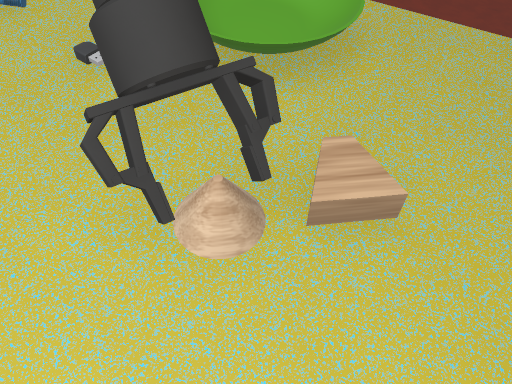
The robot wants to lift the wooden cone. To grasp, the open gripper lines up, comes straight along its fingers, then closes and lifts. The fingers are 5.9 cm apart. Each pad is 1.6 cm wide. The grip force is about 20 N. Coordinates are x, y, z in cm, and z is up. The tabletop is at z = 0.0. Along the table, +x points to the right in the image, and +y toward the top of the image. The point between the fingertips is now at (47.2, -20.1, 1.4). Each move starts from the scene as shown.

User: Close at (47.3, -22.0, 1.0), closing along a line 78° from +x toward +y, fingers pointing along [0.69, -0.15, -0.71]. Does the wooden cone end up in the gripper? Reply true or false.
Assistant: false

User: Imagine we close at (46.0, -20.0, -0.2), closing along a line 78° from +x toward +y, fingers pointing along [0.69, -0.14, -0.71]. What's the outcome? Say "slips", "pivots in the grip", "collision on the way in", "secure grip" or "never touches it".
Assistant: collision on the way in
